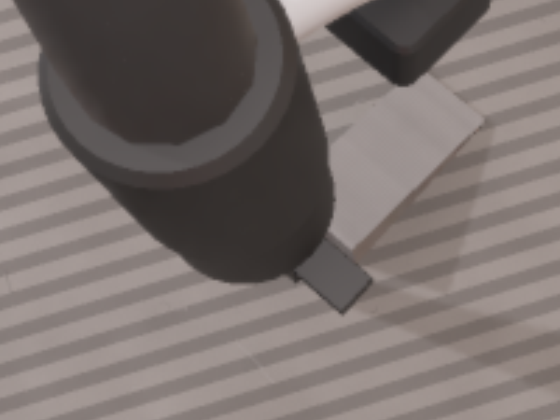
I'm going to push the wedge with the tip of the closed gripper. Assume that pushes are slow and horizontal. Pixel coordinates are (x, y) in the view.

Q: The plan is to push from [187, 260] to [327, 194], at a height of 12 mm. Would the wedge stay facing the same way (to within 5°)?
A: Yes
